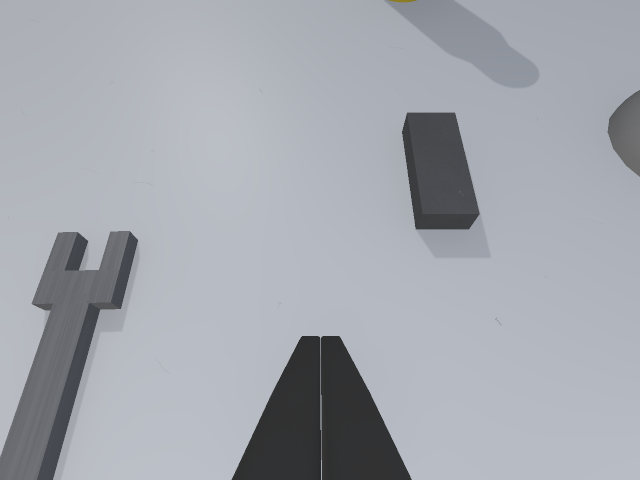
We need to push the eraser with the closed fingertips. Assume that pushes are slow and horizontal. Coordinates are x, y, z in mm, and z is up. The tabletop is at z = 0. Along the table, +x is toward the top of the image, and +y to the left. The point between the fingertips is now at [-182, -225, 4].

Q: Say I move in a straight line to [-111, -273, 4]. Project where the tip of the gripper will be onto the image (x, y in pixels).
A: [425, 185]

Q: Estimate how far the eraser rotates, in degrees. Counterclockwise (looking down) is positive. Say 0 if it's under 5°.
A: 23
